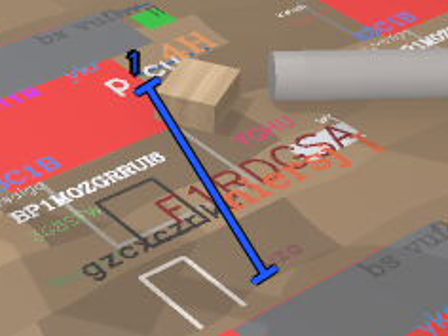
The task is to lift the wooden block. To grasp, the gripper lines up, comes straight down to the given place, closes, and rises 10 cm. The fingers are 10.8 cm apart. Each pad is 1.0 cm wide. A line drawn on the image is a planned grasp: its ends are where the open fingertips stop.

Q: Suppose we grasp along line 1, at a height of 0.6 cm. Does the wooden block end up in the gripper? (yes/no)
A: no
